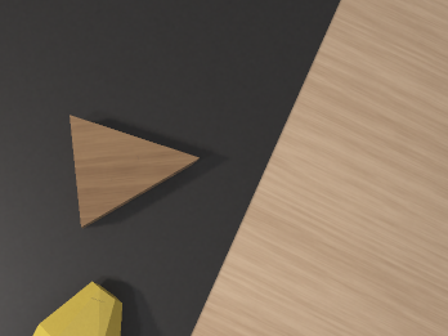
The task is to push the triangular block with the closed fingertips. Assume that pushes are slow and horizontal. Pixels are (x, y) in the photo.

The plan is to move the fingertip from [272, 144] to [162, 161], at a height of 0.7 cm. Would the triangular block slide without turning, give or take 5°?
Yes
